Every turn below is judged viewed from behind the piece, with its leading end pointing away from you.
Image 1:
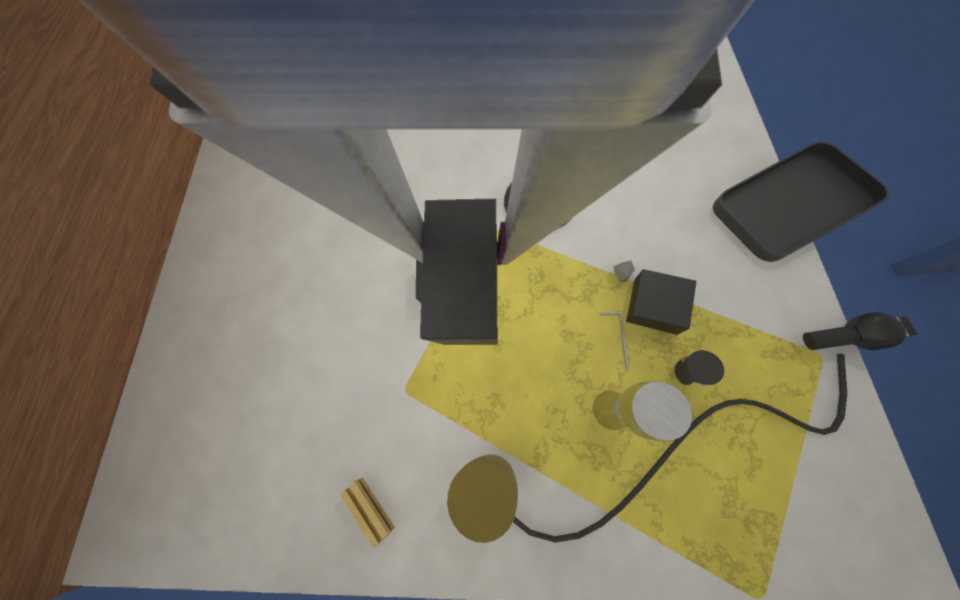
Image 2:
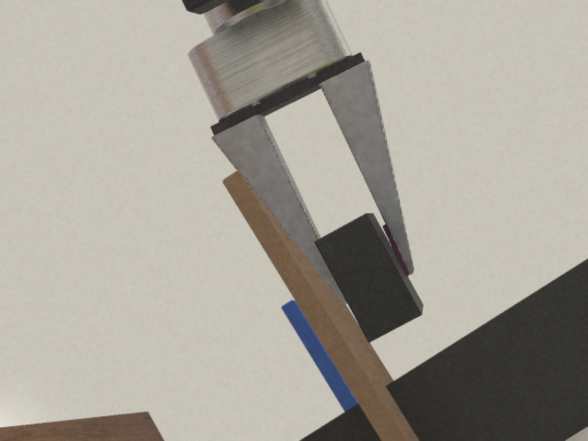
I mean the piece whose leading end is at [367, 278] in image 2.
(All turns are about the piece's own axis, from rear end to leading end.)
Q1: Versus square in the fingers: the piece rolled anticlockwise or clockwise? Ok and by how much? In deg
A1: clockwise, 3°
